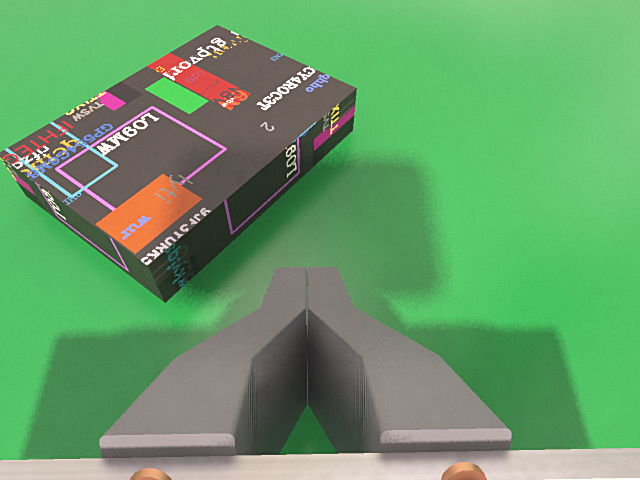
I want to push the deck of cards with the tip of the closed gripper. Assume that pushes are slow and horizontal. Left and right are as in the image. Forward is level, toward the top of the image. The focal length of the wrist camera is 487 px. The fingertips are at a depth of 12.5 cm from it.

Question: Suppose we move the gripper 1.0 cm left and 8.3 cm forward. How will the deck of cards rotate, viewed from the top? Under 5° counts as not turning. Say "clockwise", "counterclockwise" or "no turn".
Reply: counterclockwise
